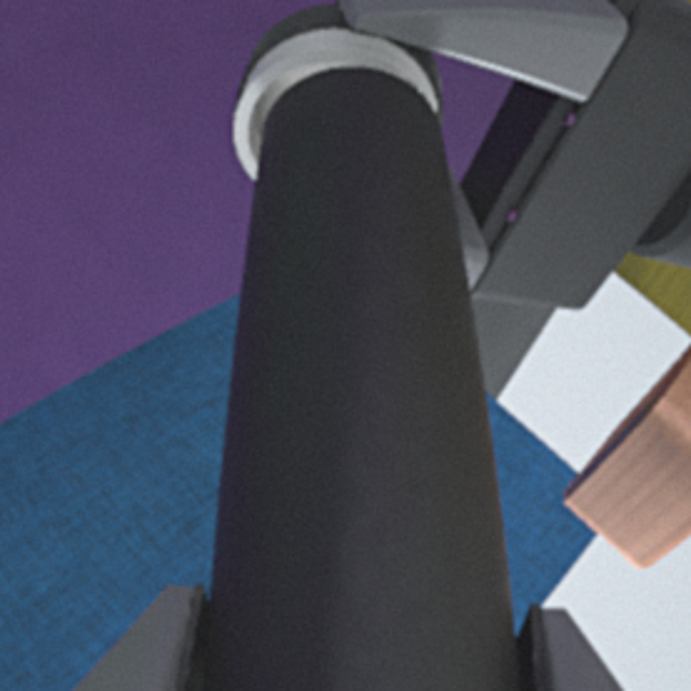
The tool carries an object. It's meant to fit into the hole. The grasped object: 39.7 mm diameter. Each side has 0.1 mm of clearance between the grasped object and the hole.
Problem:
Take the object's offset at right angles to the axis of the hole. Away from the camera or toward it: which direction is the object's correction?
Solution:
Away from the camera.
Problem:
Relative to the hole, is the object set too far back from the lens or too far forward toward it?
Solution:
Too far forward toward the lens, 2.1 mm.
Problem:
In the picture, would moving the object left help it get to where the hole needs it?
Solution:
Yes
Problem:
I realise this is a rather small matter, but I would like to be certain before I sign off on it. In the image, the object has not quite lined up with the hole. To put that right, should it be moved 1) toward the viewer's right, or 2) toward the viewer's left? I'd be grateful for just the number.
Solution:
2
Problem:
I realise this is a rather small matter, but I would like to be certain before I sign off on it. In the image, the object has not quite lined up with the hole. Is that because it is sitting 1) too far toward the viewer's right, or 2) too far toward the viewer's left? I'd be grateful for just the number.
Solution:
1
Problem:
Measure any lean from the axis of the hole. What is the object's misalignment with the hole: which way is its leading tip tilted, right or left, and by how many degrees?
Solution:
Left, 4 degrees
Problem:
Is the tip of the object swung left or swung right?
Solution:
It's swung left.
